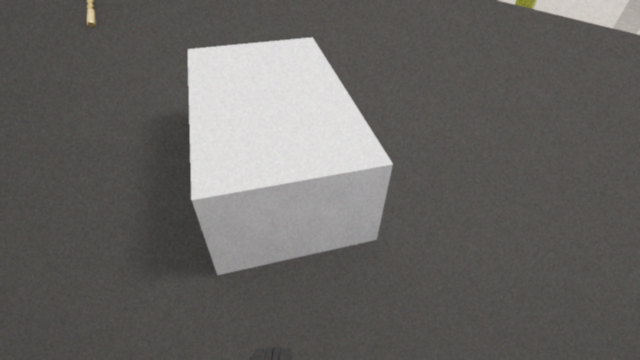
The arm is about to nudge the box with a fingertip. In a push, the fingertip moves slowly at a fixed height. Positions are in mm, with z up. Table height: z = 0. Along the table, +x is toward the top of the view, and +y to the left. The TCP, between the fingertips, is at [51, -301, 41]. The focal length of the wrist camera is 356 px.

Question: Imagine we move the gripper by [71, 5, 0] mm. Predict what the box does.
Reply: It slides along with almost no turn.
